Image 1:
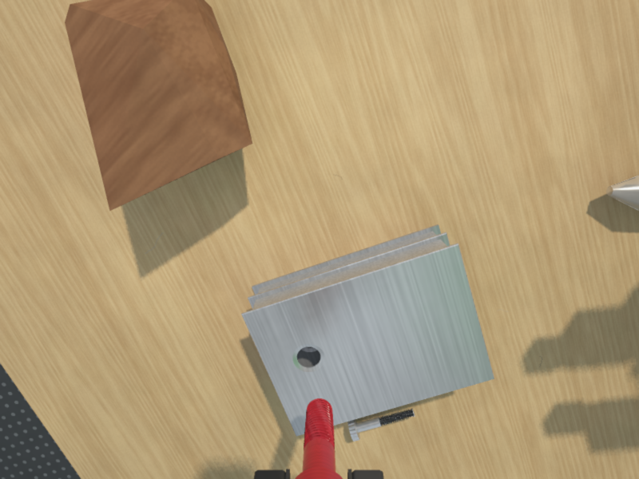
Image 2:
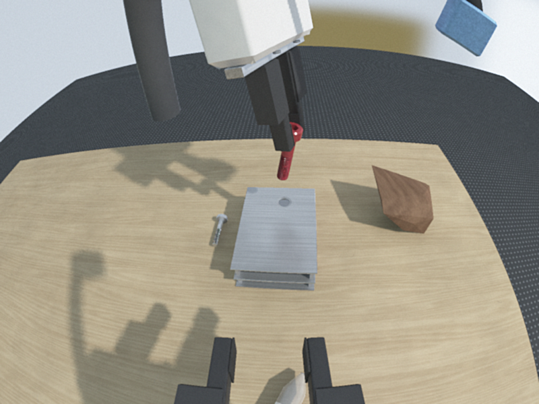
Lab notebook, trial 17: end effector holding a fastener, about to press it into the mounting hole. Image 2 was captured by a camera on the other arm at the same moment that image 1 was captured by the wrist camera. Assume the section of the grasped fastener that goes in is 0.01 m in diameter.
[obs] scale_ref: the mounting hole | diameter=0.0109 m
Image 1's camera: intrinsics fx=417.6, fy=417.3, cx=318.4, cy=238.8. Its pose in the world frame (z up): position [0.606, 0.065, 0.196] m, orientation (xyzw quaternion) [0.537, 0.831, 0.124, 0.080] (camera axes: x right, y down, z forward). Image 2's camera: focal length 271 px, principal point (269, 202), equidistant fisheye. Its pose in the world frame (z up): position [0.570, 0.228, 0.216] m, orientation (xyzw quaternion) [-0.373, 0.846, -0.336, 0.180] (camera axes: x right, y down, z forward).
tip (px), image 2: (282, 176)
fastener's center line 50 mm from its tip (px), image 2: (292, 128)
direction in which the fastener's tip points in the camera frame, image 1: [0.00, -0.11, 0.99]
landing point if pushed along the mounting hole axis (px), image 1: (319, 356)
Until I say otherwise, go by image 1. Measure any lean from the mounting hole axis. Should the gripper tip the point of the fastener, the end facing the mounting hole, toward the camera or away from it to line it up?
Toward the camera
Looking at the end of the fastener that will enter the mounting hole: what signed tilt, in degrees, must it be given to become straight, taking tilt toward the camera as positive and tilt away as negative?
11°
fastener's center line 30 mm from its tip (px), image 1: (319, 462)
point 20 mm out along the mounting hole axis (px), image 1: (307, 386)
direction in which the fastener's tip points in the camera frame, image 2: [-0.12, 0.64, 0.75]
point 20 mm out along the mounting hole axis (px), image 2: (283, 186)
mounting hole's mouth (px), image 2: (284, 201)
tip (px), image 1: (319, 410)
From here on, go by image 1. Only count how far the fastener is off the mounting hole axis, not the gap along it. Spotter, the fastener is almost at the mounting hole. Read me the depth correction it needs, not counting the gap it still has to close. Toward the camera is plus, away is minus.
-1.0 mm
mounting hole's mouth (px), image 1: (308, 358)
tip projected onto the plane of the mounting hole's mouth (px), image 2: (283, 205)
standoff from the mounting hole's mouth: 35.4 mm
